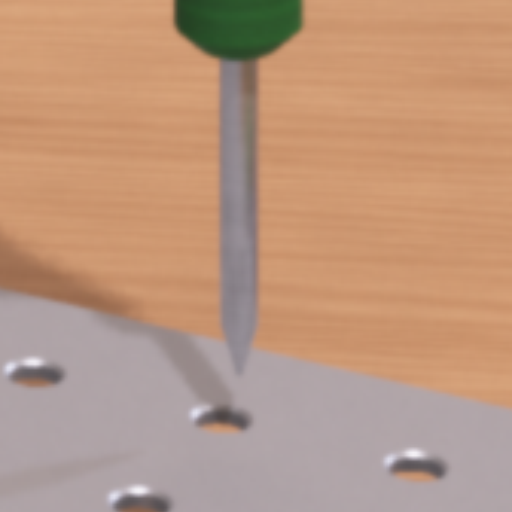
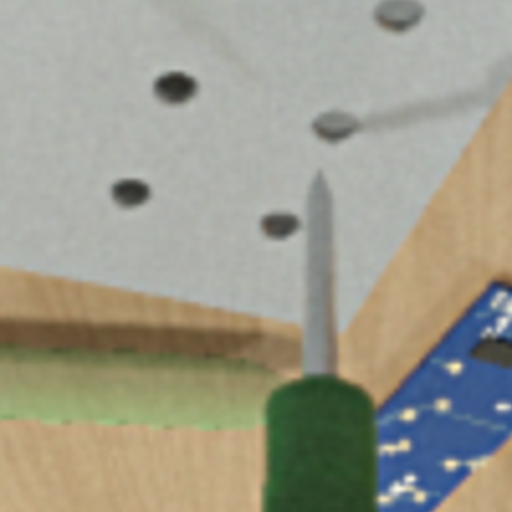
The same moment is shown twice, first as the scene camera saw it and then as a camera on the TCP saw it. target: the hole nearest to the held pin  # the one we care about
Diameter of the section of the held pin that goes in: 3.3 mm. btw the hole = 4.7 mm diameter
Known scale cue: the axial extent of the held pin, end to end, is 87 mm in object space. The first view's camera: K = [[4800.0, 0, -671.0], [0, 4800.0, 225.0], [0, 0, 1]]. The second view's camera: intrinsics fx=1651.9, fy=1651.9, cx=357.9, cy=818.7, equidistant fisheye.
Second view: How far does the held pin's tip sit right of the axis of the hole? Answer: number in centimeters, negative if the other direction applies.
-0.17
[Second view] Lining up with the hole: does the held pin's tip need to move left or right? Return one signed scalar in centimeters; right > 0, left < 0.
0.17
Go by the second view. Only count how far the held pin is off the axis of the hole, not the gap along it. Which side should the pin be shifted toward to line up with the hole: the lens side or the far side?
the lens side
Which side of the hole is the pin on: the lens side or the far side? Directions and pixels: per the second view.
the far side
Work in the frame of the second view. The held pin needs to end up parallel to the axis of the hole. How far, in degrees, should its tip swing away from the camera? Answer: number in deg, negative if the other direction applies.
-4
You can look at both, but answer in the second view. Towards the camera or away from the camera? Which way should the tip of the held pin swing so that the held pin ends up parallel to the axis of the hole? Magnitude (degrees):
4 degrees towards
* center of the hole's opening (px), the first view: (221, 418)
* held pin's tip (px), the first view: (239, 374)
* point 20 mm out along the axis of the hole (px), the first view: (236, 211)
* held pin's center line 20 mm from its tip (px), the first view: (239, 163)
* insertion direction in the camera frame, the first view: [0.02, 0.91, 0.42]
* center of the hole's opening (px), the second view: (335, 127)
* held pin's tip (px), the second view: (319, 170)
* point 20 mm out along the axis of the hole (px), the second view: (336, 268)
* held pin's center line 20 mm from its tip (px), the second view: (320, 309)
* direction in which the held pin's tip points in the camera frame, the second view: [-0.02, -0.92, 0.40]
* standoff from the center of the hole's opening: 0.53 cm
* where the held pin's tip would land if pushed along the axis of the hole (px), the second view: (319, 135)
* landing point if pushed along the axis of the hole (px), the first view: (235, 428)
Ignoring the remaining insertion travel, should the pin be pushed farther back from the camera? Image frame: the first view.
Yes.
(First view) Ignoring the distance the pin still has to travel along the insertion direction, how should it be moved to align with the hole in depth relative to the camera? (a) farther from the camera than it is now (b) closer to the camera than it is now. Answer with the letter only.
a
